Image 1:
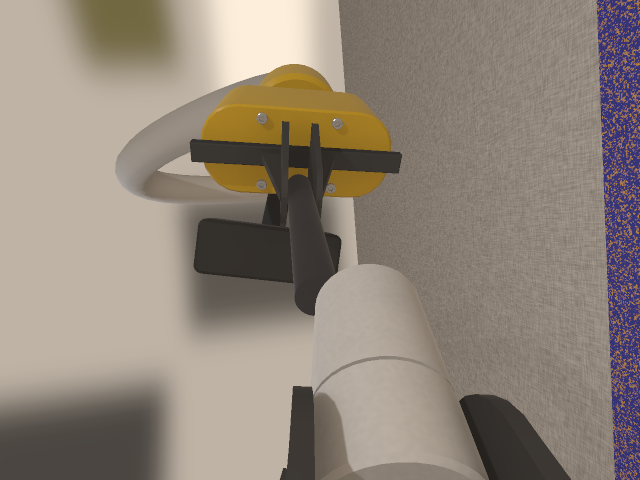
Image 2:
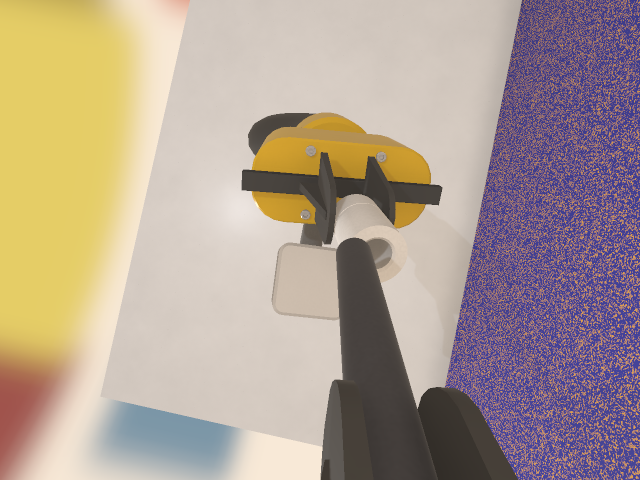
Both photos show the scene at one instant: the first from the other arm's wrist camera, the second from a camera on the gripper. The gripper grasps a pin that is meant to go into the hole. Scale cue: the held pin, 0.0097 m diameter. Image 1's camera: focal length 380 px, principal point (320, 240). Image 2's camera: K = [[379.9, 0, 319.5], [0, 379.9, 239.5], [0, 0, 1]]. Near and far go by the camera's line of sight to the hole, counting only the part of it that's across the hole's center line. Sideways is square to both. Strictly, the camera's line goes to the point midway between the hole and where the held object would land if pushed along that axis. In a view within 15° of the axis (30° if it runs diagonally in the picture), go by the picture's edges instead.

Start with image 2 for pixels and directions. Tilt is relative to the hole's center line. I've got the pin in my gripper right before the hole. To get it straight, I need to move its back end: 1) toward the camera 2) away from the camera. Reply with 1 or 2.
2

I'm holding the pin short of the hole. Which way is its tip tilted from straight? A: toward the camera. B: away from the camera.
B

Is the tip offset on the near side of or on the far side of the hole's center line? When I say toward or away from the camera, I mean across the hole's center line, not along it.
Near side

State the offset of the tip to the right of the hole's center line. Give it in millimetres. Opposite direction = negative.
-5.6

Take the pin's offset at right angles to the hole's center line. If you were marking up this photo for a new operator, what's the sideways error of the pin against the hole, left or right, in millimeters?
Left, 5.6 mm

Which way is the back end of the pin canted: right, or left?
It's canted left.

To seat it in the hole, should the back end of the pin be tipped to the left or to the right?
right
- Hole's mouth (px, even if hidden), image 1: (367, 309)
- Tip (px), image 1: (317, 296)
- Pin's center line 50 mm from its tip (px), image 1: (303, 212)
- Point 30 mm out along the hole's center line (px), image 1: (356, 240)
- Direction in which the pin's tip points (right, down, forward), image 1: [0.10, 0.41, -0.91]
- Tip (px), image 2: (353, 254)
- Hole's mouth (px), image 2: (376, 255)
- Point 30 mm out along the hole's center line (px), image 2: (408, 309)
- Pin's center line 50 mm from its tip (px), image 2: (375, 382)
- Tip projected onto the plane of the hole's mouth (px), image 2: (348, 242)
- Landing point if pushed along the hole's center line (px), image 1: (316, 321)

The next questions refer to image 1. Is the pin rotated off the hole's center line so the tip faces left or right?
Right

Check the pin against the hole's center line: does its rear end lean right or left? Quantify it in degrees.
Left, 6.9°
